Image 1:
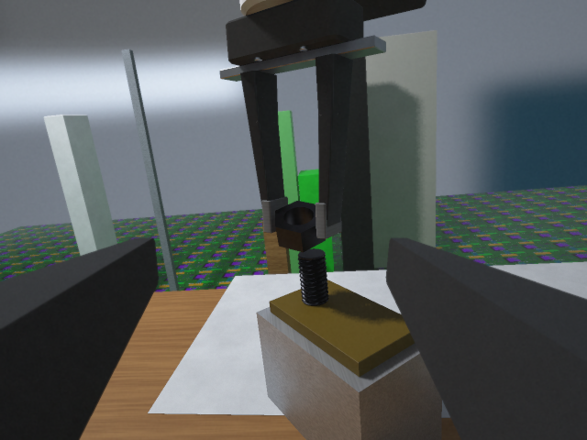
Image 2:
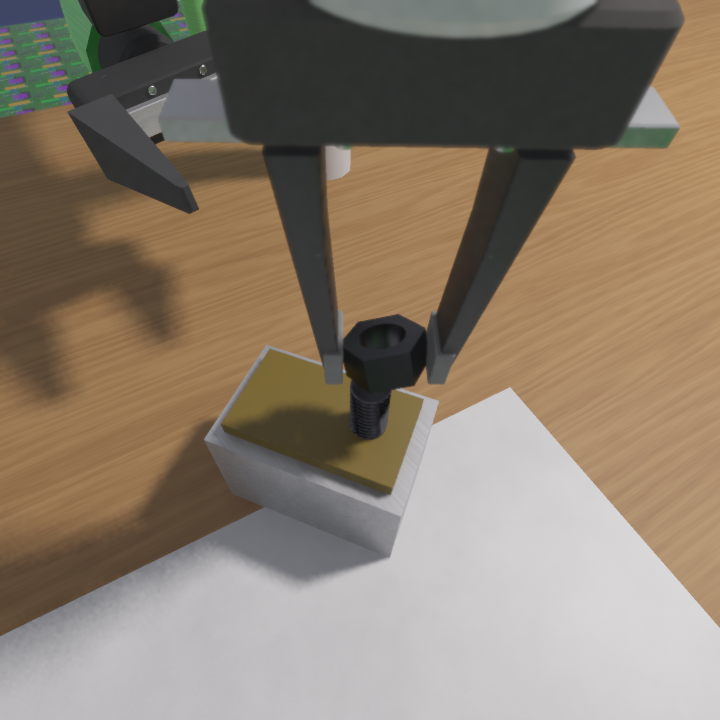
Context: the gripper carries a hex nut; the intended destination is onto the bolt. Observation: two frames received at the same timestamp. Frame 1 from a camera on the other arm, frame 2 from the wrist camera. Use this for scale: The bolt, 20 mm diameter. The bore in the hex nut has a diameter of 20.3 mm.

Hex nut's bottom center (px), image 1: [301, 235]
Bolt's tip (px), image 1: [311, 253]
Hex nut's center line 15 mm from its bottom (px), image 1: [299, 218]
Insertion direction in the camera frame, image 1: [0.10, 0.96, 0.26]
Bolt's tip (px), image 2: [370, 385]
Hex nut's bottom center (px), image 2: [387, 368]
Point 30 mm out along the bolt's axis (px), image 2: [373, 344]
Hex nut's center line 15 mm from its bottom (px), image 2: [382, 339]
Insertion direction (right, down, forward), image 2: [-0.02, 0.61, 0.79]
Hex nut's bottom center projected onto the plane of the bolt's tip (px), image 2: [385, 384]
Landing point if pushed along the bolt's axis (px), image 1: [302, 252]
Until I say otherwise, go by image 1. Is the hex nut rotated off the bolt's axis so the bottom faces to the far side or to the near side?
Far side
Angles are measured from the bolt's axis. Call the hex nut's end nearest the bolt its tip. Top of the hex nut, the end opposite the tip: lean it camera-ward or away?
Away
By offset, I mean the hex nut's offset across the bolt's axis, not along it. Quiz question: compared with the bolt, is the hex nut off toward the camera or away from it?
Away from it
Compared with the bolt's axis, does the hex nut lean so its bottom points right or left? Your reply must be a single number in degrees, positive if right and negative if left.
1
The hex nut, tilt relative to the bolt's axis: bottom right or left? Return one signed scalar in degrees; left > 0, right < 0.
-1
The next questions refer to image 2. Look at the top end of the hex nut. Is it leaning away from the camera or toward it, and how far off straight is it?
Away from the camera, 18 degrees
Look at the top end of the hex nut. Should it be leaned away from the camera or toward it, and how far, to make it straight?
Toward the camera, 18 degrees
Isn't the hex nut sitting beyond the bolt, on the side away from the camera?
Yes
